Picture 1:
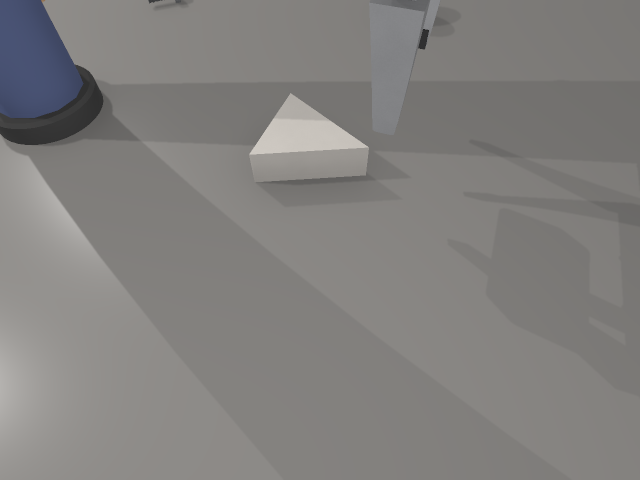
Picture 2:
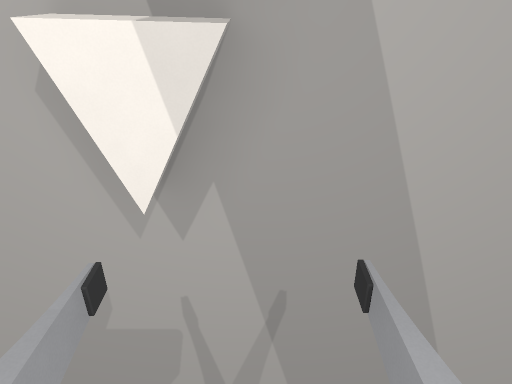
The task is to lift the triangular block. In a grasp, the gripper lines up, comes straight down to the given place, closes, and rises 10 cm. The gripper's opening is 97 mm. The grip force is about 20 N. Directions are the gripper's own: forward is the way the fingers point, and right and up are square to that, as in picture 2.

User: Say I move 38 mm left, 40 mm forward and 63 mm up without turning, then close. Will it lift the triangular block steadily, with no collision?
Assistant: Yes.

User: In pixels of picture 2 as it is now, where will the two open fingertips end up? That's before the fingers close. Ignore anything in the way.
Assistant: (14, 87) and (254, 85)

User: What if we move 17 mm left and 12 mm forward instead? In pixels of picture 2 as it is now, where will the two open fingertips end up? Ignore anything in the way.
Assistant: (74, 256) and (308, 254)

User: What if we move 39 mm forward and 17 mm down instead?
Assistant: (138, 251) and (332, 249)
